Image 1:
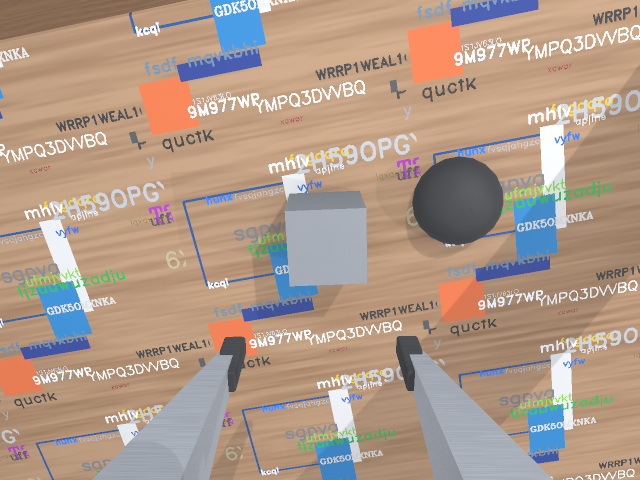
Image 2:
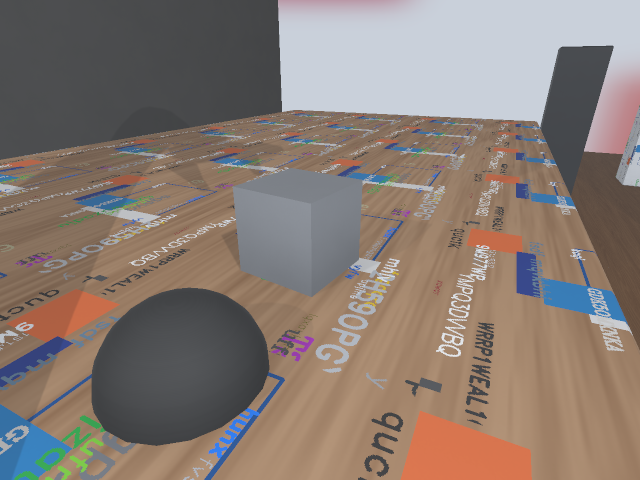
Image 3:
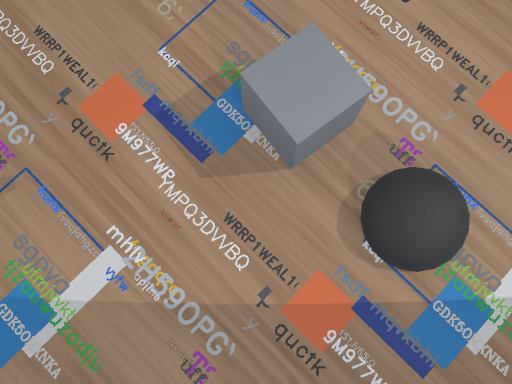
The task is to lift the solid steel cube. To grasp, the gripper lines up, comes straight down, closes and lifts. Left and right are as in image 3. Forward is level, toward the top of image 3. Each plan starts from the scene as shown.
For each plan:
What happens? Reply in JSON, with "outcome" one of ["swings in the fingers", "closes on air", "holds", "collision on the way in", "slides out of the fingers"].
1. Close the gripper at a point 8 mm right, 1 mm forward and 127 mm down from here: {"outcome": "holds"}
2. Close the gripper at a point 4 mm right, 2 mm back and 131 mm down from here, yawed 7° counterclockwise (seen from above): {"outcome": "holds"}
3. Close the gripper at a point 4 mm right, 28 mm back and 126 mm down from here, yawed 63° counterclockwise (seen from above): {"outcome": "slides out of the fingers"}
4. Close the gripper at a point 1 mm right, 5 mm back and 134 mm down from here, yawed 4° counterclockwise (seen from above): {"outcome": "holds"}
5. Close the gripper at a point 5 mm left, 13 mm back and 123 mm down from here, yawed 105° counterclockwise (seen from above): {"outcome": "collision on the way in"}
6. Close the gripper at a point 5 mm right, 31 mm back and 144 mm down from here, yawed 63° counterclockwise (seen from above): {"outcome": "slides out of the fingers"}
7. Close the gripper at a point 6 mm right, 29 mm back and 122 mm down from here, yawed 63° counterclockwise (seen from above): {"outcome": "slides out of the fingers"}
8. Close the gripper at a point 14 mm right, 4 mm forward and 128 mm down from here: {"outcome": "holds"}
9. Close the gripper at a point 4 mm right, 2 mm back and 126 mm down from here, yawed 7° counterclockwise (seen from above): {"outcome": "holds"}
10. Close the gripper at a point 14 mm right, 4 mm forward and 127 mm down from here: {"outcome": "holds"}
